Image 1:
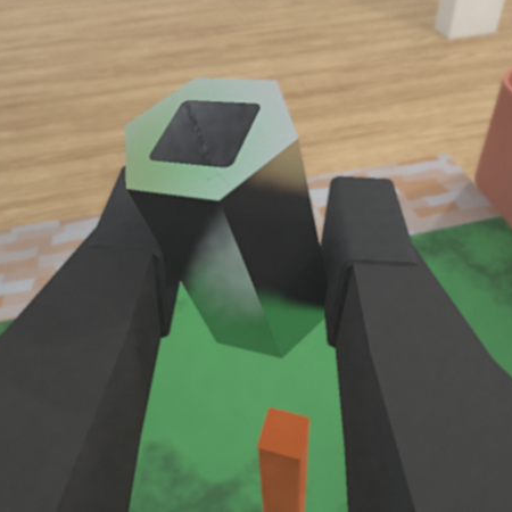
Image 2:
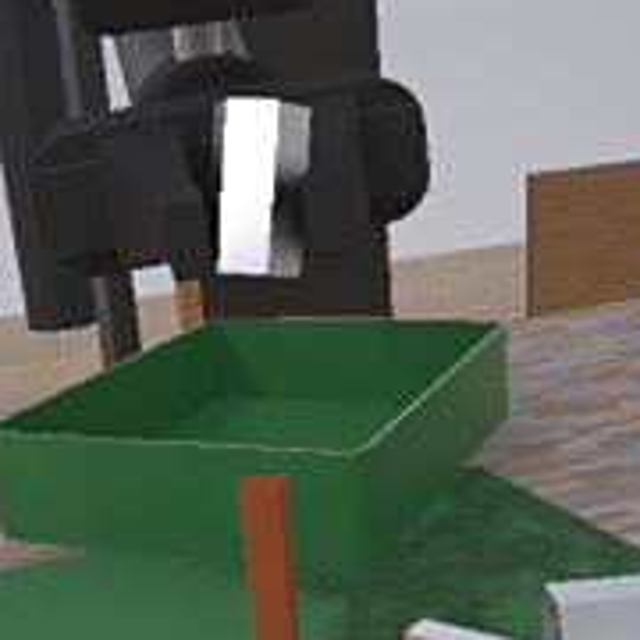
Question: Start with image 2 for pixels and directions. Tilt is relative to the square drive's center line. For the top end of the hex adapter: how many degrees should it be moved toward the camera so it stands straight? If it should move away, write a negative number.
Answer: +9.1°
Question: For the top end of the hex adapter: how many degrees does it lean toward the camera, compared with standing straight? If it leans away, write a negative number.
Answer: -9.1°
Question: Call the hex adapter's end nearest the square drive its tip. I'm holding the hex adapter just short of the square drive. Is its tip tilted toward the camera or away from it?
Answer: Toward the camera.
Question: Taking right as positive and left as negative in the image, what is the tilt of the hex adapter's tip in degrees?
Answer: -8.9°
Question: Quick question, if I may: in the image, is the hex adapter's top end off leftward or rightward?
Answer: It is off 8.9° rightward.
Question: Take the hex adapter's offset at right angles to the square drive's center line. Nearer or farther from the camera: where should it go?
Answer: nearer
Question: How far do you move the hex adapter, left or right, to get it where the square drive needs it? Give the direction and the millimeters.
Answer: 2.1 mm left
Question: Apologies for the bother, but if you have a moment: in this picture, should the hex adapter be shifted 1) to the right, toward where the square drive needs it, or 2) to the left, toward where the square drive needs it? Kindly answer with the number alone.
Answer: 2
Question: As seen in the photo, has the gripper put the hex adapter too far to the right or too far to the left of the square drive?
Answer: It has put it too far to the right.
